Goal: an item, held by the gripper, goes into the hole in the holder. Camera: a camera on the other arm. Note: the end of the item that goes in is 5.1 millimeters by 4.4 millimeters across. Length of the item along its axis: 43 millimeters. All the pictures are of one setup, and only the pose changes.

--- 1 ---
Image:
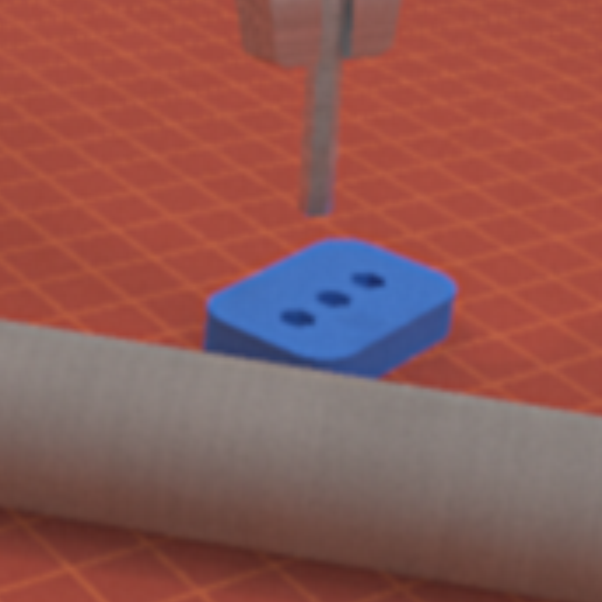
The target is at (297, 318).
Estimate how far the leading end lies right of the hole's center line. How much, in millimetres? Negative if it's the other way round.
+1

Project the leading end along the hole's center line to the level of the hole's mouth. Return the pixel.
(304, 305)

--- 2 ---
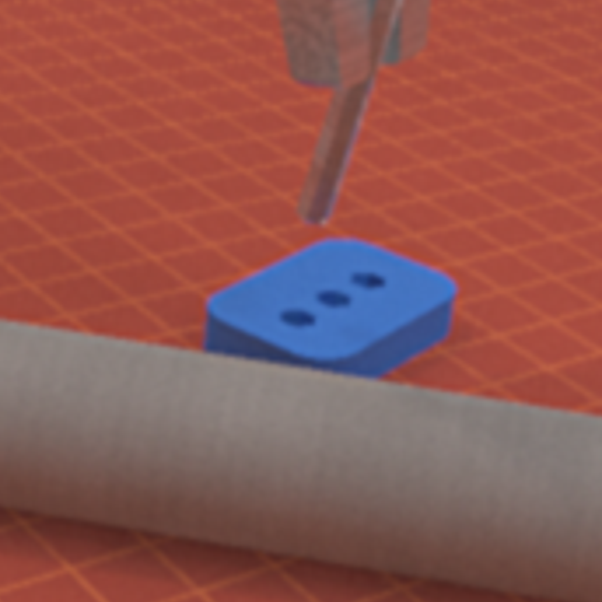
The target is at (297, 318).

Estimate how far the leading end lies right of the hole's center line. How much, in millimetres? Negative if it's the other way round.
0

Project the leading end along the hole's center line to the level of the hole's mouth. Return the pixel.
(299, 318)

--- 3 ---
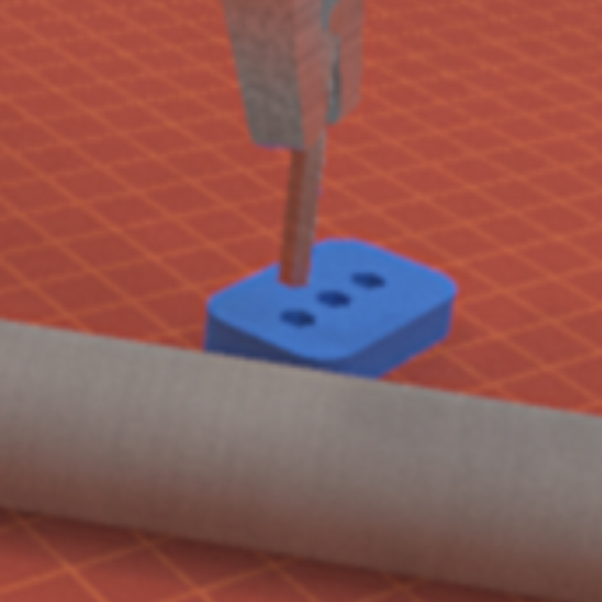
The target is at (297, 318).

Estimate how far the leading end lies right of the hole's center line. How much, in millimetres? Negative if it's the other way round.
-1

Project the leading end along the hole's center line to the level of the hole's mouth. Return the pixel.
(288, 323)

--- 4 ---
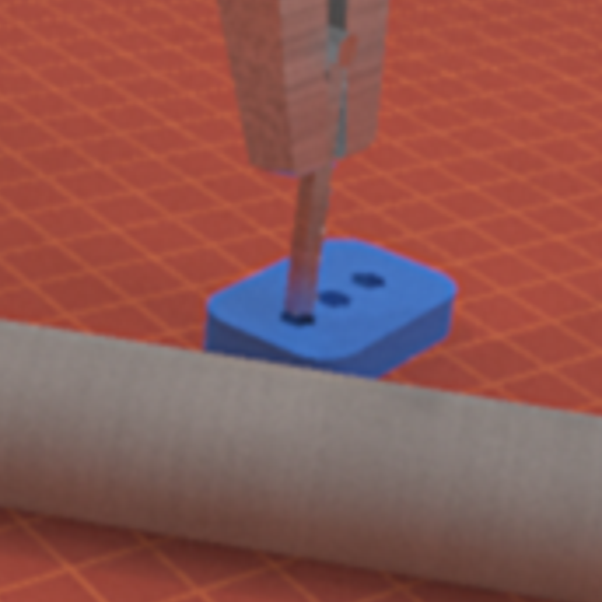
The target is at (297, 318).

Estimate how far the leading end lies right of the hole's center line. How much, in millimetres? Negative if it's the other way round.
0

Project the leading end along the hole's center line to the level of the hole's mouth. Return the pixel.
(298, 317)

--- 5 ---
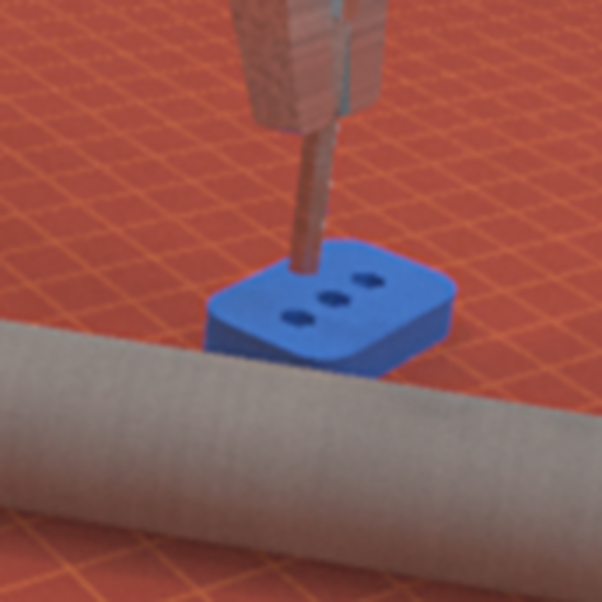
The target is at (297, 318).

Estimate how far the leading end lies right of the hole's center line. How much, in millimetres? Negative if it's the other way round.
0

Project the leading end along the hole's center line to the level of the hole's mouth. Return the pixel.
(297, 318)

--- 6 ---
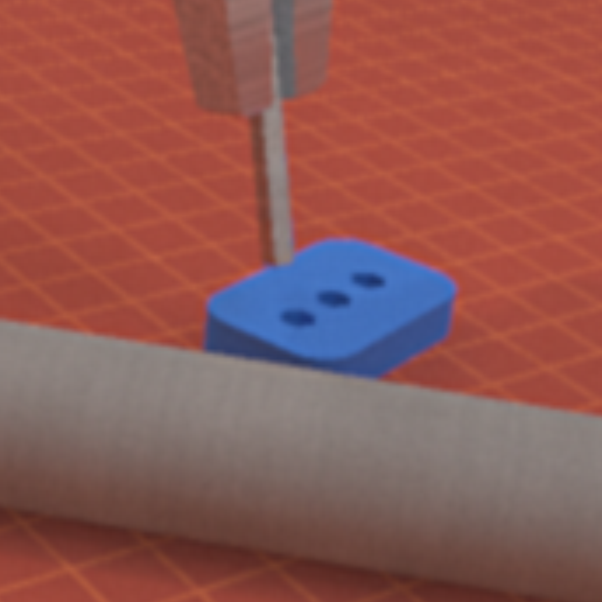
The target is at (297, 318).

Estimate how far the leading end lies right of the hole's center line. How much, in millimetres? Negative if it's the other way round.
-4

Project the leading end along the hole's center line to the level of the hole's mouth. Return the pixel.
(272, 317)

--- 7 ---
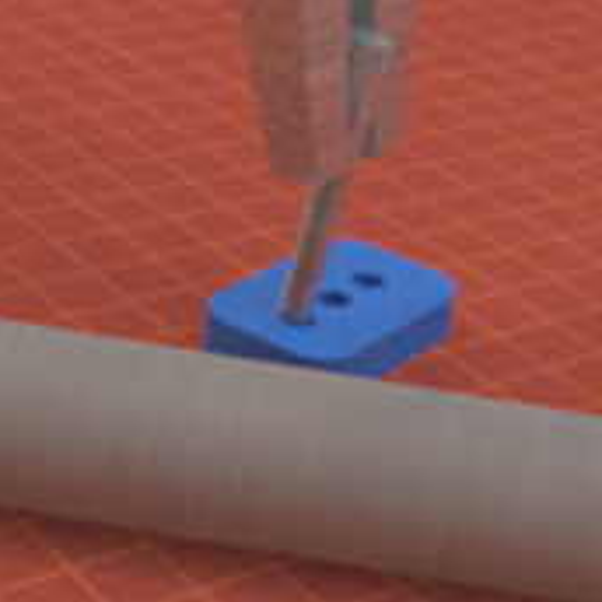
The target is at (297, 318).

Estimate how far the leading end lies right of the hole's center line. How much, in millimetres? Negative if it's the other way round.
-1

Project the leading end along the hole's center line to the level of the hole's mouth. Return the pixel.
(292, 321)

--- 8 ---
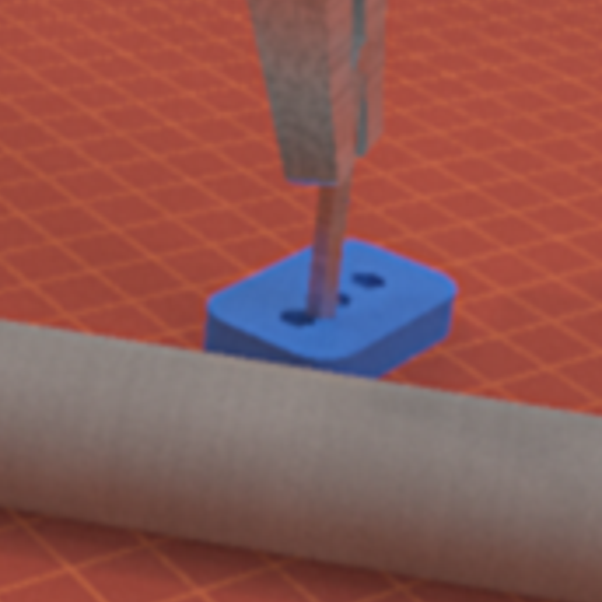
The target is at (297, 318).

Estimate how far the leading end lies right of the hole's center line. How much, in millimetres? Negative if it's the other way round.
+3

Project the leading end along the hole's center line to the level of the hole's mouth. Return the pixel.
(320, 314)
